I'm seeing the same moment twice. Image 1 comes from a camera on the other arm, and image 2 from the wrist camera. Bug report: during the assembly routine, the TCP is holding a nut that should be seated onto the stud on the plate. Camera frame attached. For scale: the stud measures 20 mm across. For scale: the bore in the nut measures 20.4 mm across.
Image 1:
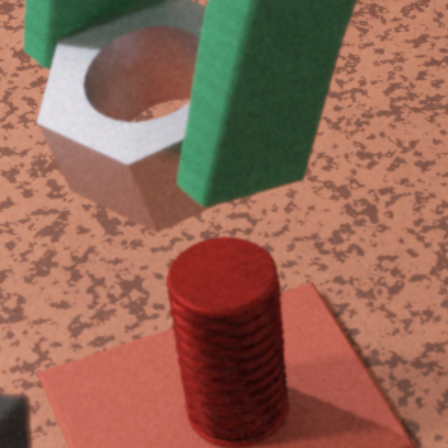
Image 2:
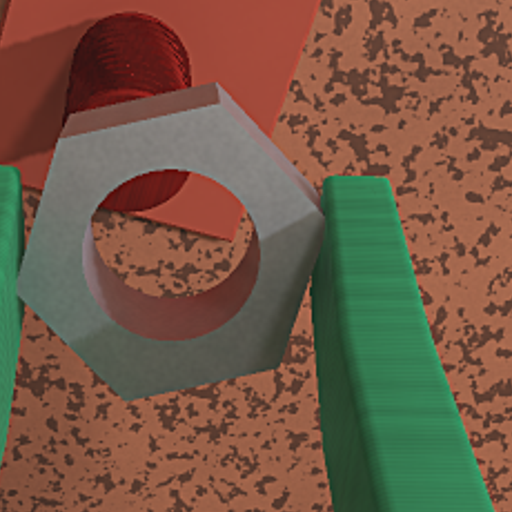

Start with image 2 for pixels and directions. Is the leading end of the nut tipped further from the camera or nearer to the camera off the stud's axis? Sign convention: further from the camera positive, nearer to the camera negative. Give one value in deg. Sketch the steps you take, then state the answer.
If it were straight, the nut would be seen about 26° from end-on
It's seen about 14° from end-on
Its tail end leans 26 - 14 = 12° nearer to the camera, so its leading end points further from the camera
Answer: 12
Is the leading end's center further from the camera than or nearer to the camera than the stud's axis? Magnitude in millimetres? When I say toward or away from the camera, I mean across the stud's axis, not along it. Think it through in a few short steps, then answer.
Image 2: leading end at (172, 220), stud at (127, 154)
Image 1: leading end at (175, 144), stud at (222, 272)
Let g be the gap along the axis, d the offset away from image 2's camera, and s the offset to the right in image 2
s ≈ 6.0 mm
In image 2 it looks 8.2 mm out along the axis: 0.4 g + 0.92 d - 0.03 s = 8.2
In image 1 it looks 21.7 mm out along the axis: 0.72 g + 0.38 d + 0.58 s = 21.7
Solving: g = 26.6 mm, d = -2.5 mm
Answer: 2.5 mm nearer
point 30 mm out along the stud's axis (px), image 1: (206, 138)
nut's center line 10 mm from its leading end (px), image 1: (159, 103)
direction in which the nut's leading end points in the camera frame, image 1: [0.13, 0.58, 0.81]
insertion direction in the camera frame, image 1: [-0.01, 0.70, 0.71]
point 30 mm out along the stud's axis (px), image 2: (124, 250)
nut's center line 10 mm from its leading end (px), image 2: (171, 240)
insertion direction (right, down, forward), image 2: [-0.05, -0.45, 0.89]
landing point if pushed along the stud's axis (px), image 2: (169, 139)
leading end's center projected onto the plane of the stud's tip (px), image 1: (190, 260)
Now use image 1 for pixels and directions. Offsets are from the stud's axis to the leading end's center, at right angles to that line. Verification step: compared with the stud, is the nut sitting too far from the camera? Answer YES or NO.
YES
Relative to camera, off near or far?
Far
